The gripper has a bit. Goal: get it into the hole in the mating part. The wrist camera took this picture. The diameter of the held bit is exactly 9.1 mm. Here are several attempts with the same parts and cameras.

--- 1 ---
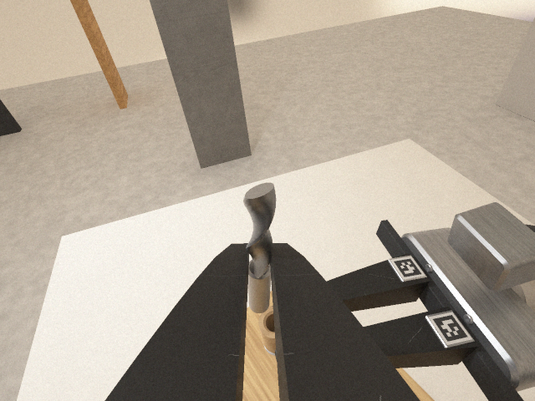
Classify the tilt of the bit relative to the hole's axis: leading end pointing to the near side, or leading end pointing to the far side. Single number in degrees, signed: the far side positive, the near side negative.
6
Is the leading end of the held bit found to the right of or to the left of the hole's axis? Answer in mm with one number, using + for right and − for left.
-5.7
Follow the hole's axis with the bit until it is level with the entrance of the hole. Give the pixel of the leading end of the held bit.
(264, 327)

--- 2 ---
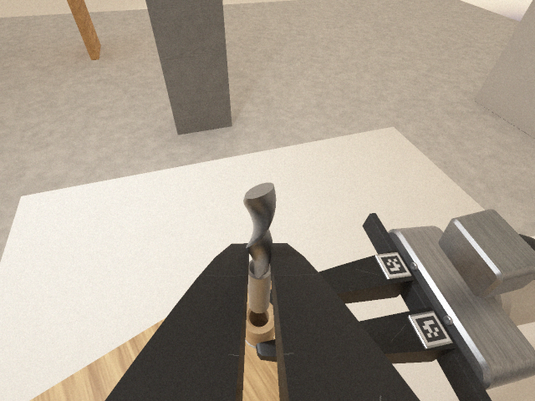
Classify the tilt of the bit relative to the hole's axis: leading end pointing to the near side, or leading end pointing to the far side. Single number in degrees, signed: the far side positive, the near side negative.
0
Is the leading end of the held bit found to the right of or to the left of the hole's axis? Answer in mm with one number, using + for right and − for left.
0.0
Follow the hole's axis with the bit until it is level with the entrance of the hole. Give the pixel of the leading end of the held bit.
(259, 315)

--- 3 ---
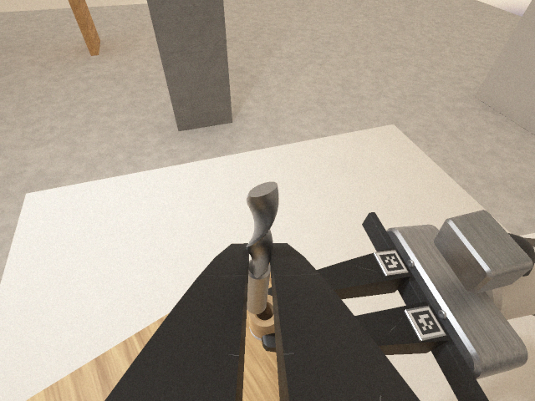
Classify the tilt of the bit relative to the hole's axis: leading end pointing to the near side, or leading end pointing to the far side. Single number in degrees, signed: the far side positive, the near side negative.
-2
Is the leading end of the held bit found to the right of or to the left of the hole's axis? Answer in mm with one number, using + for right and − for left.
-4.2
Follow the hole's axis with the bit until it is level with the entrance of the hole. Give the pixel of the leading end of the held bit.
(256, 321)

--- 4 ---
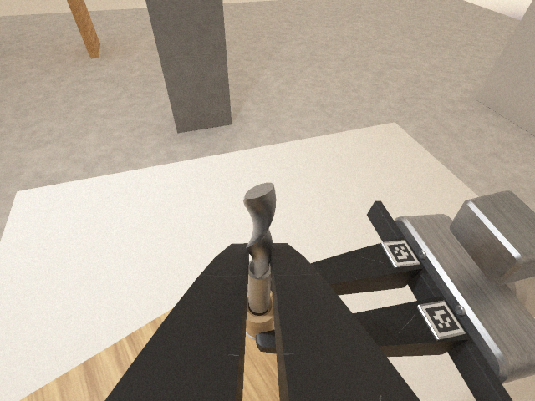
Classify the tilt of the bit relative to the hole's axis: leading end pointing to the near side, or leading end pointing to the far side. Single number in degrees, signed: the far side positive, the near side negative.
0
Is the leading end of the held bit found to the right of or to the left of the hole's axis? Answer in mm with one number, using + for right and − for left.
0.2
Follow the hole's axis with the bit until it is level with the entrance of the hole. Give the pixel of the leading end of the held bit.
(259, 304)

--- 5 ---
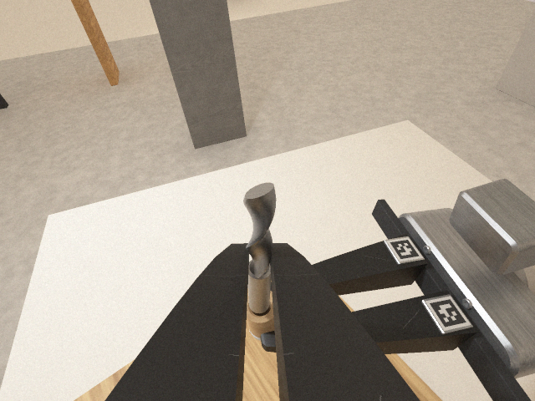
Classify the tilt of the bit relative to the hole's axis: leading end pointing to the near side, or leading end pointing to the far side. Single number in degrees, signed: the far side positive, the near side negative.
3
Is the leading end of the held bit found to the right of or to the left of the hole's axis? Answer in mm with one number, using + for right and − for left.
-0.6
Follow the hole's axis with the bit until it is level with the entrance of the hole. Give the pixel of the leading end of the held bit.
(260, 309)

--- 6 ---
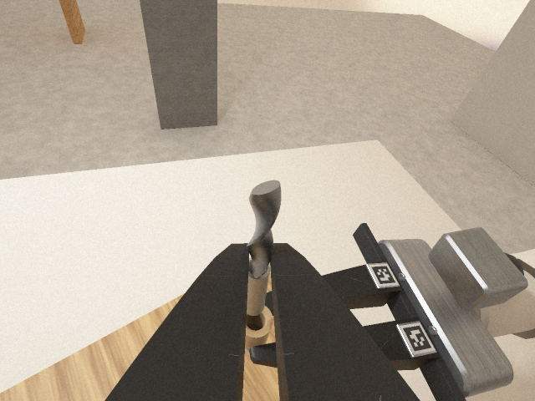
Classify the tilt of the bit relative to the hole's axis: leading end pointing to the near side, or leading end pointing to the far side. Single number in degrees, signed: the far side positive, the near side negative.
-1
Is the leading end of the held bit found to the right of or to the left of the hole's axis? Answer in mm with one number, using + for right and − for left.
-2.2
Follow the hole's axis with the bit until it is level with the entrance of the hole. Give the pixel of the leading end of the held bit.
(251, 319)
